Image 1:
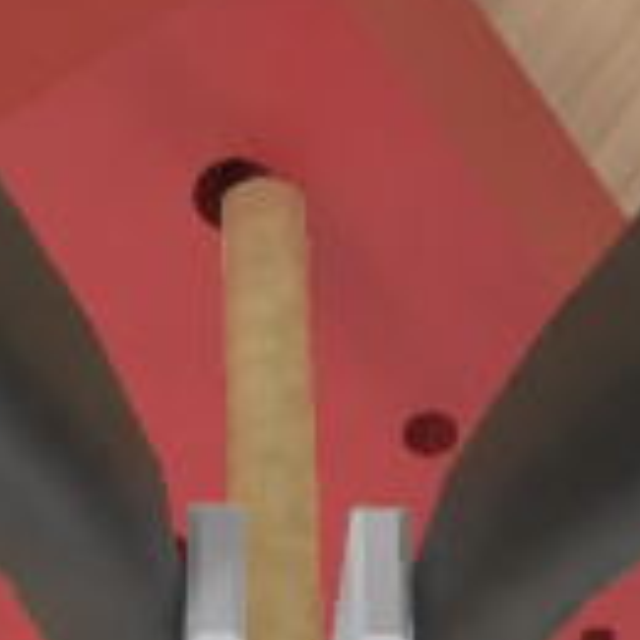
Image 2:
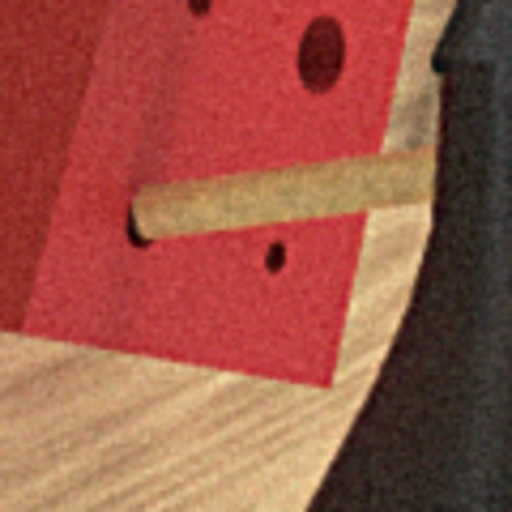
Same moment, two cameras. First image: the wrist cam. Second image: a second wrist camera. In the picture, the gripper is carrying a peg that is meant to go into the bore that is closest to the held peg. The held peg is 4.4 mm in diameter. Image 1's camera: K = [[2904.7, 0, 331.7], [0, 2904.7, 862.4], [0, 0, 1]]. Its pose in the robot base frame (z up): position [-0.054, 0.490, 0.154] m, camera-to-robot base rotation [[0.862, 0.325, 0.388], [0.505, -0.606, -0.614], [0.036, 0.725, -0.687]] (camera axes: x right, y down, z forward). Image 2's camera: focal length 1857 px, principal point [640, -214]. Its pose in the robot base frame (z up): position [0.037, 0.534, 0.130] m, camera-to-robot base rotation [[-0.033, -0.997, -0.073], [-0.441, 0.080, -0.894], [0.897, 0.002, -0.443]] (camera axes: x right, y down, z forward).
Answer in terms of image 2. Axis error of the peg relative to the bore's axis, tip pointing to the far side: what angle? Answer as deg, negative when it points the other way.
-11
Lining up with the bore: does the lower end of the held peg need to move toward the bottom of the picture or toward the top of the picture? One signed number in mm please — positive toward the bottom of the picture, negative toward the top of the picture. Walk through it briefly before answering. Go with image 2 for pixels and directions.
Tip at [143, 213], bore at [145, 221]
Gap along the axis ≈ 0.7 mm
Pushed straight in, it lands at [137, 212]
Its miss has a component of 8.1 px toward the top of the picture
Scale that way ≈ 12.2 px/mm
Offset = 8.1 / 12.2 = 0.7 mm
So: +0.7
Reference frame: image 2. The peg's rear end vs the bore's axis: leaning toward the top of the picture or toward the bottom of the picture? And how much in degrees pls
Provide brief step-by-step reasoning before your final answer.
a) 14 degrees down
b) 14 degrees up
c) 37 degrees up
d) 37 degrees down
Tip at [143, 213]
20 mm back along its center line: [363, 183]
If it were straight, that would be at [338, 239]
The difference has a component of 59.8 px toward the top of the picture
At about 12.71 px/mm, that's 59.8 / 12.71 = 4.7 mm
Its rear end leans asin(4.7 / 20) = 14° that way, so its tip points toward the bottom of the picture
So: b
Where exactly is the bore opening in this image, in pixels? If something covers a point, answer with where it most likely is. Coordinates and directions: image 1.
[236, 196]
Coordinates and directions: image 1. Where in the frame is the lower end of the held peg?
[262, 198]
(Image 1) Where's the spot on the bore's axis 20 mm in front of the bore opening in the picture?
[242, 430]
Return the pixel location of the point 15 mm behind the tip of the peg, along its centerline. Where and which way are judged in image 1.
[270, 434]
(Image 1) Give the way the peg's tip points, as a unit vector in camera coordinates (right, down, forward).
[-0.04, -0.90, 0.44]
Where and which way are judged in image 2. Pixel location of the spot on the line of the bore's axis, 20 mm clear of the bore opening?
[338, 248]
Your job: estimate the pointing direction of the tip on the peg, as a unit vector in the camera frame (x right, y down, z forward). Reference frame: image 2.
[-0.96, 0.17, 0.21]
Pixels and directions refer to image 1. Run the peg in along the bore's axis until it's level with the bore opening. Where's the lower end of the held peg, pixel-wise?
[262, 191]
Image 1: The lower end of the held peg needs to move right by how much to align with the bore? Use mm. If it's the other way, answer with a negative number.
-1.4
